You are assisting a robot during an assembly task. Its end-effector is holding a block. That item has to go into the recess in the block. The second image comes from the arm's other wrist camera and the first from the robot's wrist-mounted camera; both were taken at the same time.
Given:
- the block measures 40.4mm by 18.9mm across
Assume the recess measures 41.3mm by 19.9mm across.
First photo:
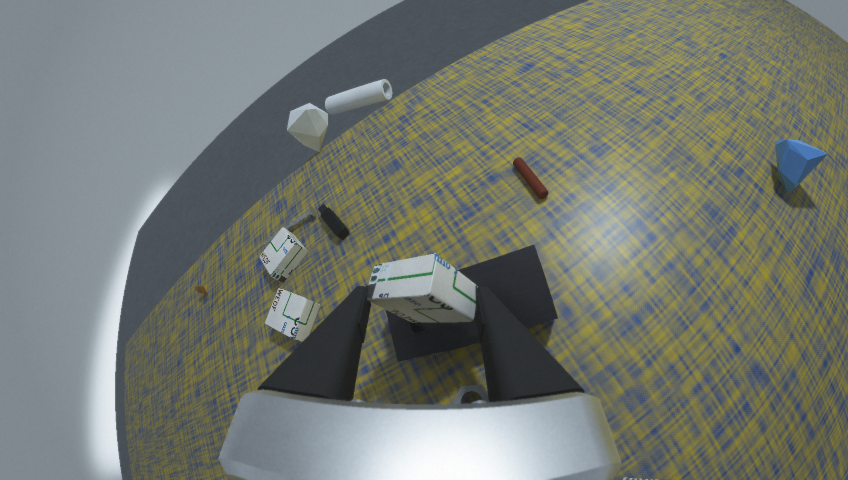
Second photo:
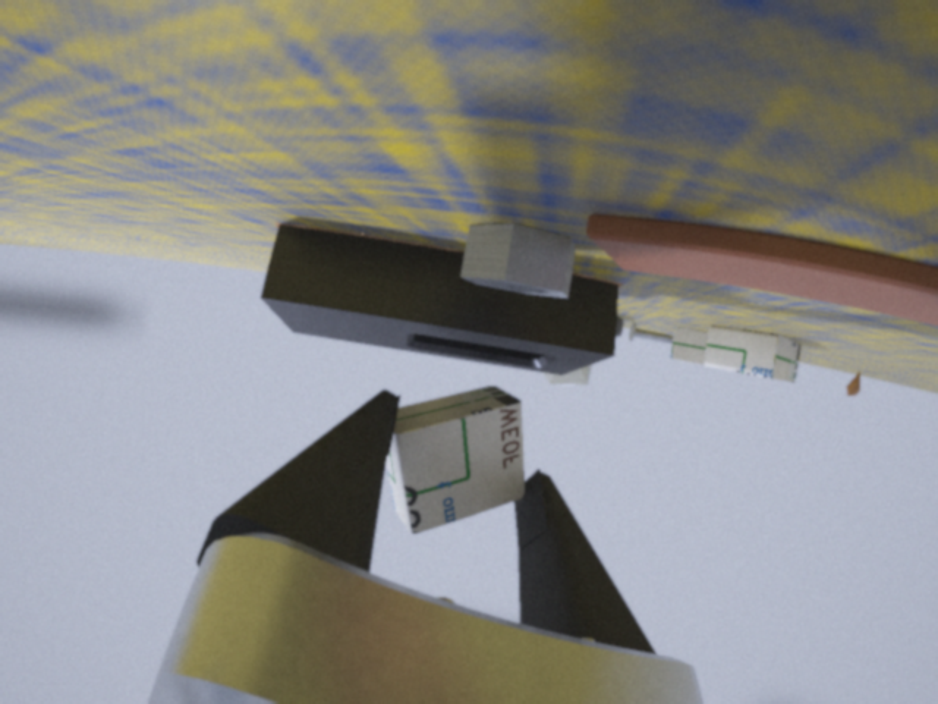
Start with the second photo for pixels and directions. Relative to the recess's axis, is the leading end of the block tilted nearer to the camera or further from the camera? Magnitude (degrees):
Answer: Nearer, 27°
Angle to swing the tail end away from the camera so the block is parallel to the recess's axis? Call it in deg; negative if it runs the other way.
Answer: -27
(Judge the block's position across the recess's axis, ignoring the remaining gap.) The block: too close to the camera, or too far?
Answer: Too close
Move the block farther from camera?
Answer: Yes
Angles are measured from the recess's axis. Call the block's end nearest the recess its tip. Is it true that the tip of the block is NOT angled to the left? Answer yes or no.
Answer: no
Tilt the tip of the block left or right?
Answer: Right
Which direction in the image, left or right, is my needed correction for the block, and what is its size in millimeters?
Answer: Right, 7 mm
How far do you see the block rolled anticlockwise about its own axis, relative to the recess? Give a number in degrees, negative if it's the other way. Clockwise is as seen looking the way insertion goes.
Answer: -17
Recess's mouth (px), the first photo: (439, 308)
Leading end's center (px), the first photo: (442, 305)
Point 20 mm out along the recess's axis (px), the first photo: (429, 307)
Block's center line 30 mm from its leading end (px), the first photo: (404, 281)
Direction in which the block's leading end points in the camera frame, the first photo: [0.62, 0.50, 0.61]
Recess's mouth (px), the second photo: (479, 352)
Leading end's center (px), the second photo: (449, 406)
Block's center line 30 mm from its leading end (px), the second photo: (458, 491)
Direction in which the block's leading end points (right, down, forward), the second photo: [-0.08, -0.96, -0.27]
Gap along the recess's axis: 18 mm
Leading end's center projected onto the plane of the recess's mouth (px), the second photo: (457, 348)
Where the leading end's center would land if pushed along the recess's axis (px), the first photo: (451, 306)
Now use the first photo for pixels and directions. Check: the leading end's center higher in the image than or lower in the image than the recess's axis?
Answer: Higher
